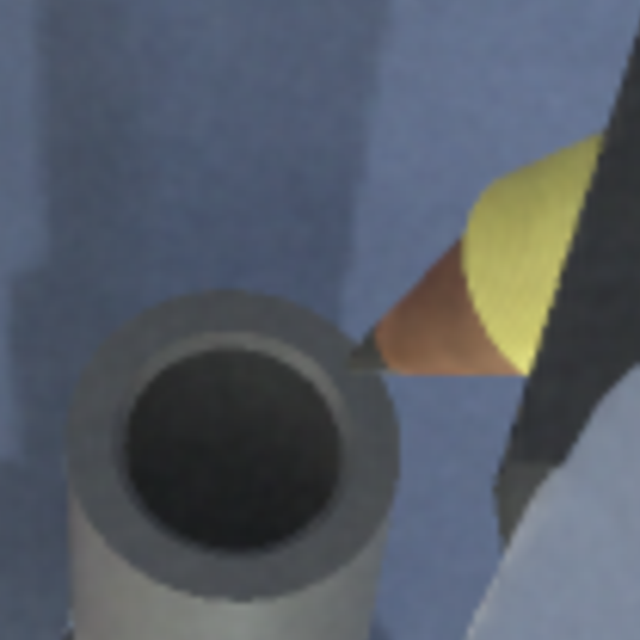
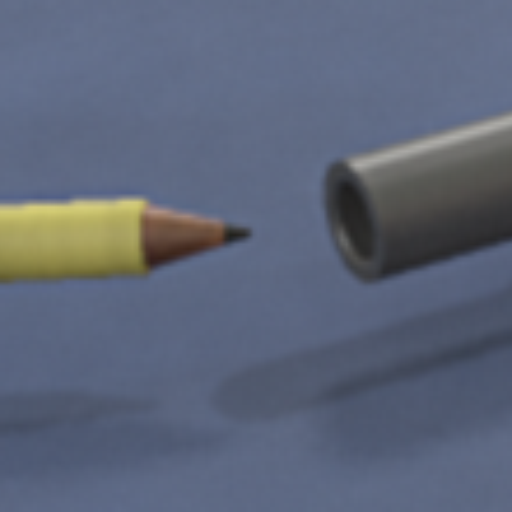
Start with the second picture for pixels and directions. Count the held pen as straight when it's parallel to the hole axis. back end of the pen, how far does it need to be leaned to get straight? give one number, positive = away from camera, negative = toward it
-32°
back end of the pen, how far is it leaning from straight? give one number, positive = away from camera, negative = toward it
+32°
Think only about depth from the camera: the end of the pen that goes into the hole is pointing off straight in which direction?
Toward the camera
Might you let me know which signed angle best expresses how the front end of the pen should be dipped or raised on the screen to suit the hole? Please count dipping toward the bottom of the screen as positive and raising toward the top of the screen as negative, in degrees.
-13°
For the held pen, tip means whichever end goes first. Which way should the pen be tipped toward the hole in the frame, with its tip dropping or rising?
rising
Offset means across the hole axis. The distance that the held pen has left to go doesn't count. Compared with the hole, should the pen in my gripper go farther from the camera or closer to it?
It should go closer to the camera.
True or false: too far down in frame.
False
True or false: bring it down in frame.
True
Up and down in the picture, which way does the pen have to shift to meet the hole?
Down
